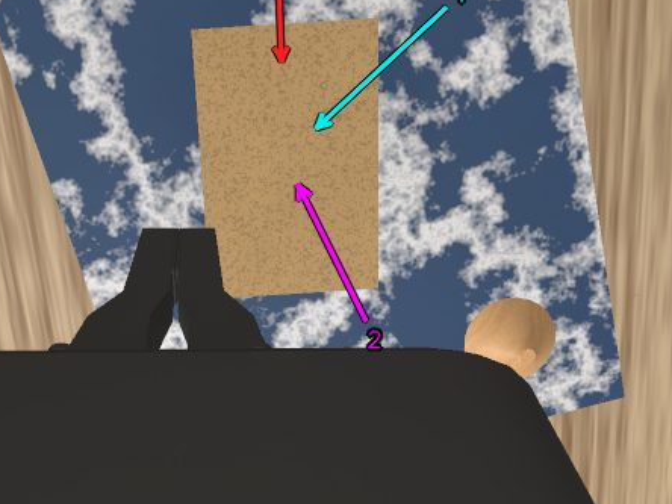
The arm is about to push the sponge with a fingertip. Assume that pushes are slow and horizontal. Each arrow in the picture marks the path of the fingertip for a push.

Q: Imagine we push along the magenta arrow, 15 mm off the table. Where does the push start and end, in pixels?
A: From [365, 320] to [298, 186]

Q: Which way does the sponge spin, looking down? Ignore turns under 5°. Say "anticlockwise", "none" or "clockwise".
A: none
